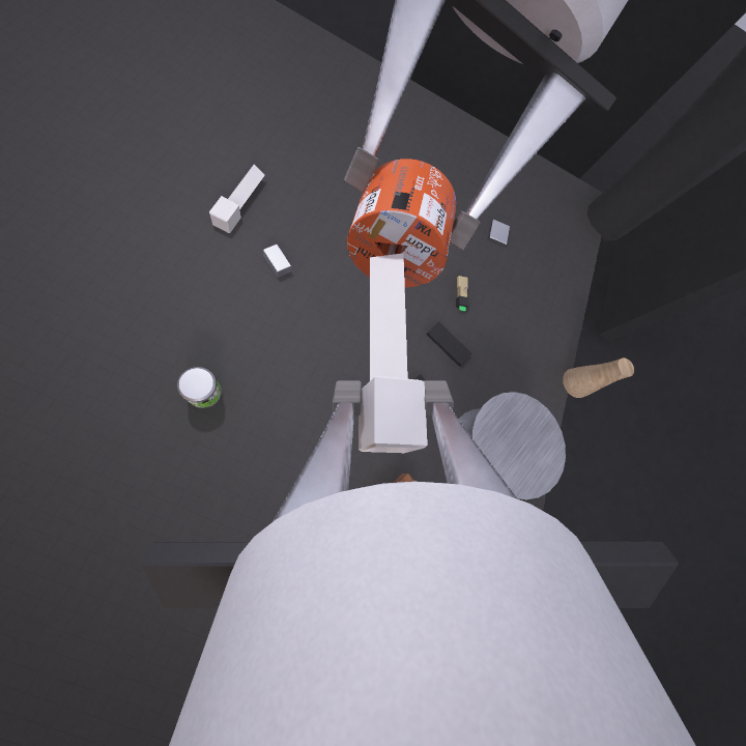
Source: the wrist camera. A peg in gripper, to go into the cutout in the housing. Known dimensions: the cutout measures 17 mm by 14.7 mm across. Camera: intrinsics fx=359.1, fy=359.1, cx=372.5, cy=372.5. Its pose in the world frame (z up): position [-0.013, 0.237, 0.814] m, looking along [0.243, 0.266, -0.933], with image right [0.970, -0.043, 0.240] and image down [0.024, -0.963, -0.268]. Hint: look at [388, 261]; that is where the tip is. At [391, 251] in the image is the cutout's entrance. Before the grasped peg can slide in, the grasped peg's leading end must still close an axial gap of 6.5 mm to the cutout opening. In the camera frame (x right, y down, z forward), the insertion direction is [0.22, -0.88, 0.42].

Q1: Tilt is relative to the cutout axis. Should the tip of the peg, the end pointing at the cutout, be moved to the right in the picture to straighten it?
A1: Yes
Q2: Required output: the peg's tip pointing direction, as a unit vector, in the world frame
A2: [0.05, 1.00, -0.04]
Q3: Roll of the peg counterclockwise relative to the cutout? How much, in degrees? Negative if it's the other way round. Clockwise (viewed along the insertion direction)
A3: 6
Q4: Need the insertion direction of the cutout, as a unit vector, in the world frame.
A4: [0.29, 0.95, -0.10]
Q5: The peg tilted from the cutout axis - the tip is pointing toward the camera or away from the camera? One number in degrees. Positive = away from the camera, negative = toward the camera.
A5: -5
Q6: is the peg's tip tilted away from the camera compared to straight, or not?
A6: no
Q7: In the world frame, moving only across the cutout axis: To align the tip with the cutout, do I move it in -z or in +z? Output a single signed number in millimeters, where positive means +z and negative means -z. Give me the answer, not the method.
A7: -0.1
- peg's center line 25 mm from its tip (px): [388, 306]
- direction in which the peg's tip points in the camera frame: [0.00, -0.95, 0.31]
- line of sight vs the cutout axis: 46 degrees
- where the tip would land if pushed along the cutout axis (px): [390, 251]
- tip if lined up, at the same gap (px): [388, 261]
